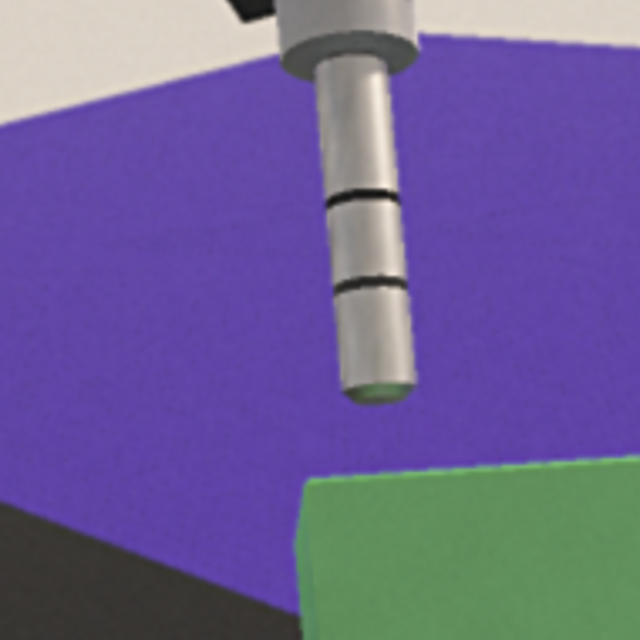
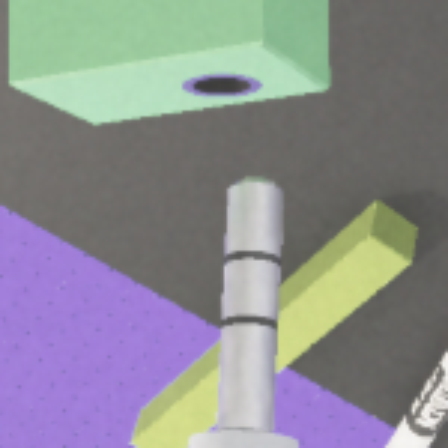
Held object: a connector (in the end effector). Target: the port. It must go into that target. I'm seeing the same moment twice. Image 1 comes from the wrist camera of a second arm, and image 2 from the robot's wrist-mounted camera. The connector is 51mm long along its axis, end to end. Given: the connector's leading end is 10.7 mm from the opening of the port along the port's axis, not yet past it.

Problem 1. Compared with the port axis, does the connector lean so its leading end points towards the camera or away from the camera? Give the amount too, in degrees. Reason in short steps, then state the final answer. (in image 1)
Leading end at [380, 400]
30 mm back along its center line: [349, 58]
If it were straight, that would be at [347, 80]
The difference has a component of 24.9 px towards the camera
At about 5.8 px/mm, that's 24.9 / 5.8 = 4.3 mm
Its tail end leans asin(4.3 / 30) = 8° that way, so its leading end points away from the camera
=> 8° away
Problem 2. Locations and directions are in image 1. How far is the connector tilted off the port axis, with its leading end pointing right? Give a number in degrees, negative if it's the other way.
-1
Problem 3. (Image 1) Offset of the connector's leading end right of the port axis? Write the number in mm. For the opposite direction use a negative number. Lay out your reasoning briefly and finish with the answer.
Leading end at [380, 400], port at [423, 506]
Gap along the axis ≈ 10.7 mm
Pushed straight in, it lands at [392, 522]
Its miss has a component of 32.0 px left
Scale that way ≈ 12.2 px/mm
Offset = 32.0 / 12.2 = 2.6 mm
=> -2.6
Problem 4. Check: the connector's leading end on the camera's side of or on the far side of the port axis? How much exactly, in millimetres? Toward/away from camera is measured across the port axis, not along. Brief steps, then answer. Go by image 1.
Image 1: leading end at [380, 400], port at [423, 506]
Image 2: leading end at [256, 184], port at [221, 85]
Let g be the gap along the axis, d the offset away from image 1's camera, and s the offset to the right in image 1
s ≈ -2.6 mm
In image 1 it looks 9.3 mm out along the axis: 0.97 g - 0.25 d = 9.3
In image 2 it looks 11.2 mm out along the axis: 0.96 g + 0.28 d + 0.09 s = 11.2
Solving: g = 10.7 mm, d = 4.2 mm
=> 4.2 mm to the far side
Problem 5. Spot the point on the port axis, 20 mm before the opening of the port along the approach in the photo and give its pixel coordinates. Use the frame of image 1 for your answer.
[398, 276]
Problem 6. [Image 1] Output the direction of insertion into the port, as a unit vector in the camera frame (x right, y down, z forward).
[0.11, 0.97, -0.23]
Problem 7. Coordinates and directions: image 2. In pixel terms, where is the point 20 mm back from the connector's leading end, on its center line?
[248, 353]
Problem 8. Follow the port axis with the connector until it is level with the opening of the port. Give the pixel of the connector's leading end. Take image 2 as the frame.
[255, 93]
